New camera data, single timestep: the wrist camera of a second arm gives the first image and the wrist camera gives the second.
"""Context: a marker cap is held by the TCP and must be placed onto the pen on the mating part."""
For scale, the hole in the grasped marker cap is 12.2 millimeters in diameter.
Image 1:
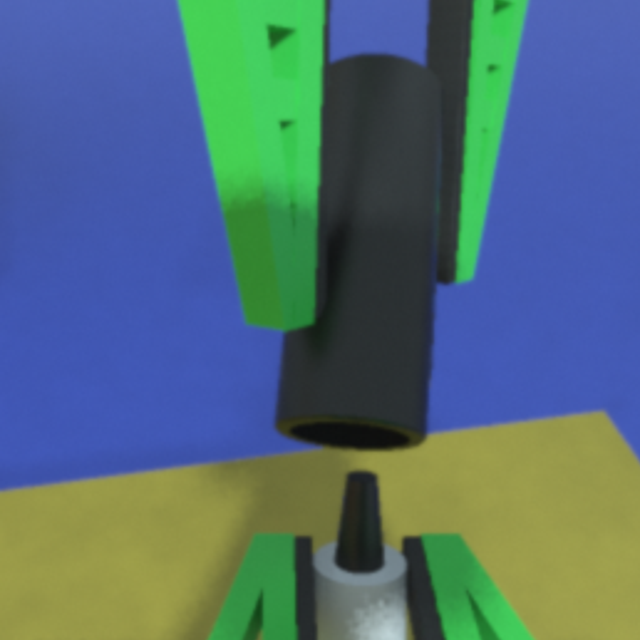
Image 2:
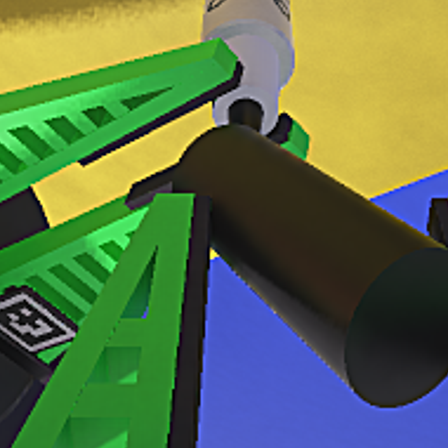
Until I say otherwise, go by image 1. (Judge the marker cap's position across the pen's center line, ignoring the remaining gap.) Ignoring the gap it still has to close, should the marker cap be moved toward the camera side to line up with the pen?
No
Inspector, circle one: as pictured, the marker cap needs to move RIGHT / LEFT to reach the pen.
Right
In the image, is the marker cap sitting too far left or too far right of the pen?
Left
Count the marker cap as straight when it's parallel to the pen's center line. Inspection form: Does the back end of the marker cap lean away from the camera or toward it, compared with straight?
The back end leans 32.2° away from the camera.
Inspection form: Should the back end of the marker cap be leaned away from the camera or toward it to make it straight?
The back end should be leaned 32.2° toward the camera.
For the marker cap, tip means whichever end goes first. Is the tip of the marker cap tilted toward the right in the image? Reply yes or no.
no
